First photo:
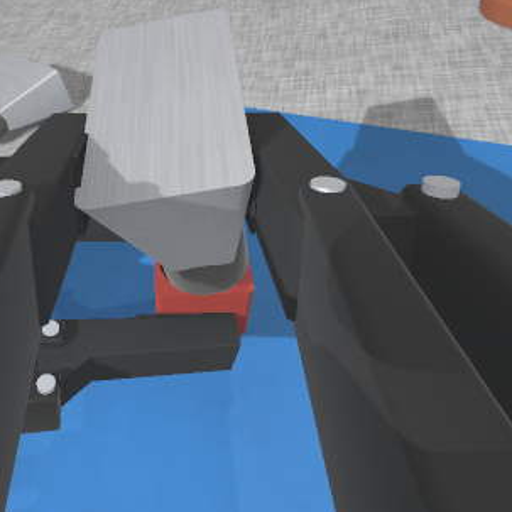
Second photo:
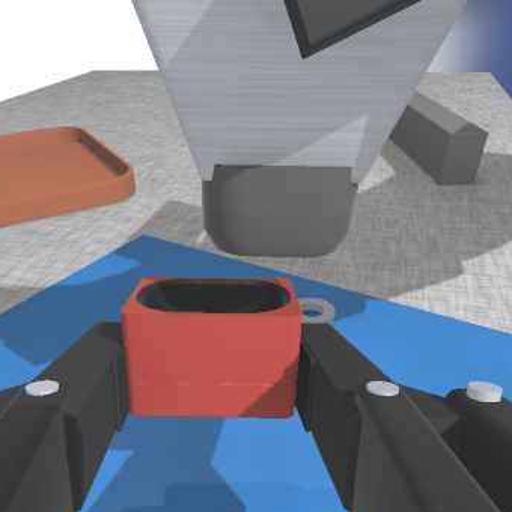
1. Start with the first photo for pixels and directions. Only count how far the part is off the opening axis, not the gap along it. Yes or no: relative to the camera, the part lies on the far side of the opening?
No
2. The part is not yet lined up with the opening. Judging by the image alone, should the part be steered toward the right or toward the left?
Toward the left
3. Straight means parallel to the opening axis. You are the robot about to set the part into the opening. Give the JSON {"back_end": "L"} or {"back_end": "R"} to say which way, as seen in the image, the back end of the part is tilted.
{"back_end": "L"}
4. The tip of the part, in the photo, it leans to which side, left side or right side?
right
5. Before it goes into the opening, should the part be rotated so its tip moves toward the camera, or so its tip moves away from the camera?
It should be rotated so its tip moves toward the camera.
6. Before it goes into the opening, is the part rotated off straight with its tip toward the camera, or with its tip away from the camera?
It's rotated with its tip away from the camera.
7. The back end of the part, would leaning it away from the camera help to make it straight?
Yes
